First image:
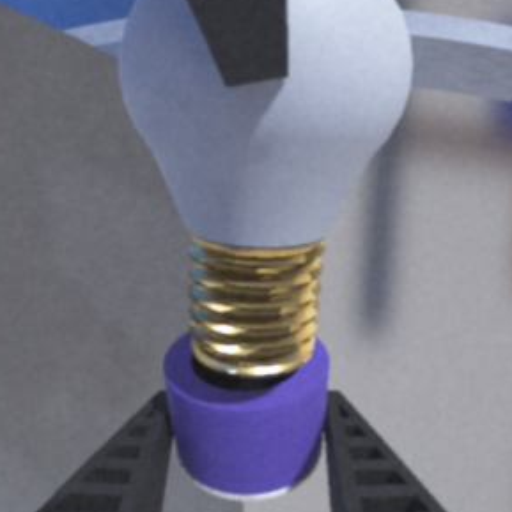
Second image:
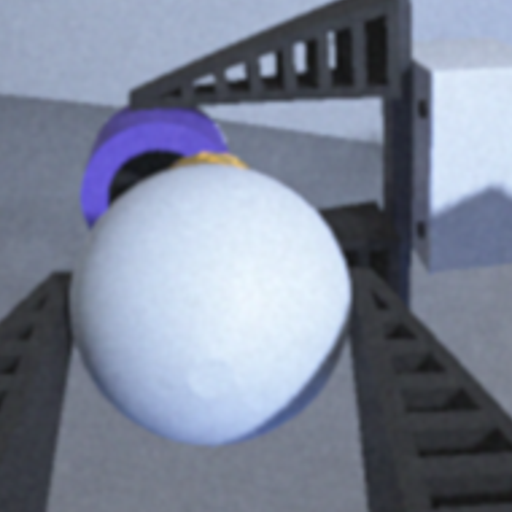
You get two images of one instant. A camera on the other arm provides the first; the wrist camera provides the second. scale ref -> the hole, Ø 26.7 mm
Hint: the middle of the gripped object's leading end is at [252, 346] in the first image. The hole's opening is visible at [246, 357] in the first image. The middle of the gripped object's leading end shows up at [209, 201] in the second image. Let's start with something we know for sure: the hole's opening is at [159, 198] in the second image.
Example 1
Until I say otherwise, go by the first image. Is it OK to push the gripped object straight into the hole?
Not yet. Tilt the gripped object's back end 3° to the left and 3° nearer to the camera, pivoting on its leading end. Shift the gripped object 1 mm to the left and 12 mm further from the camera. Then slide it straight in.
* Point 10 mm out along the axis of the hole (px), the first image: [244, 321]
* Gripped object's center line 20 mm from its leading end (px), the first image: [256, 255]
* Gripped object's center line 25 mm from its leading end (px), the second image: [209, 239]
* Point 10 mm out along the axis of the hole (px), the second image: [159, 213]
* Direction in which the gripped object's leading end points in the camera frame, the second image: [-0.03, -0.40, 0.91]
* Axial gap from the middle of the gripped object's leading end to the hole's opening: 11 mm
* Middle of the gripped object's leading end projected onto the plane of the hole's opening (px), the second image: [206, 185]
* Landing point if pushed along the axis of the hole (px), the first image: [253, 388]
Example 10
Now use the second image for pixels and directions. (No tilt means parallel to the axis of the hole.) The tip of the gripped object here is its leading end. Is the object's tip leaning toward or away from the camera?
It's leaning away from the camera.
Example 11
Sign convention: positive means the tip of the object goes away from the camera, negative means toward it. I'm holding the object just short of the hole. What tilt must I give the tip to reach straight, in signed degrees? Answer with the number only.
-3
